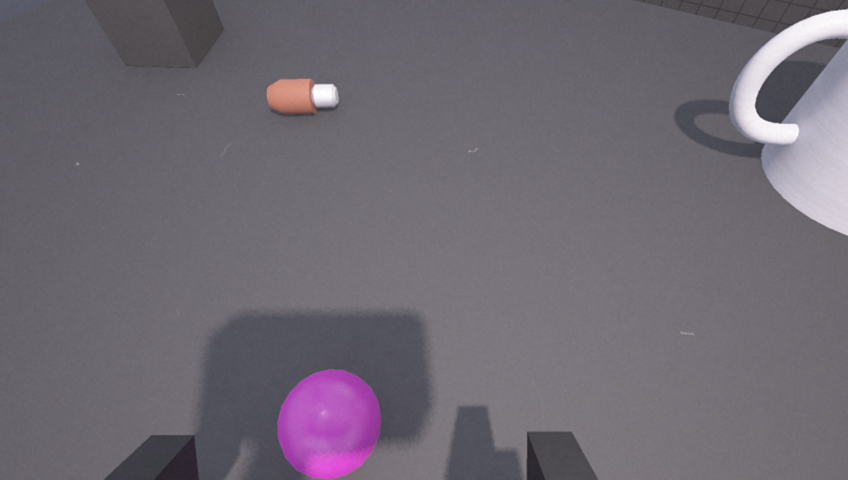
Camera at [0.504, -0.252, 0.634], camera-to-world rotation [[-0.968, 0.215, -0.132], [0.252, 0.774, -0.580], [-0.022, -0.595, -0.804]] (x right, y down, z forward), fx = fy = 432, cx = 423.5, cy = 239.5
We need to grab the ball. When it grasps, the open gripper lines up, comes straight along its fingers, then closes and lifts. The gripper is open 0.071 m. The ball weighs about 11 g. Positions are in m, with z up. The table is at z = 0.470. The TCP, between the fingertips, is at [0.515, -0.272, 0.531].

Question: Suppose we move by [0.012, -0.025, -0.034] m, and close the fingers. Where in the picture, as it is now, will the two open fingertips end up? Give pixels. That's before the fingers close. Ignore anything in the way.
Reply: [209, 409] and [438, 407]

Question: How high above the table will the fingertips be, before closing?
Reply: 0.027 m

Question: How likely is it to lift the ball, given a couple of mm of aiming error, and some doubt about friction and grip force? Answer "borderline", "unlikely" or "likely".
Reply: borderline

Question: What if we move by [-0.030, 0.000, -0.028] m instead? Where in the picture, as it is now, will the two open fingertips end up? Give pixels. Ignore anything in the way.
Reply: [355, 451] and [612, 449]

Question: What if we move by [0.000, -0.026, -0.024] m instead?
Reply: [238, 385] and [478, 382]

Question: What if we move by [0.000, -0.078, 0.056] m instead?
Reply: [103, 34] and [428, 26]
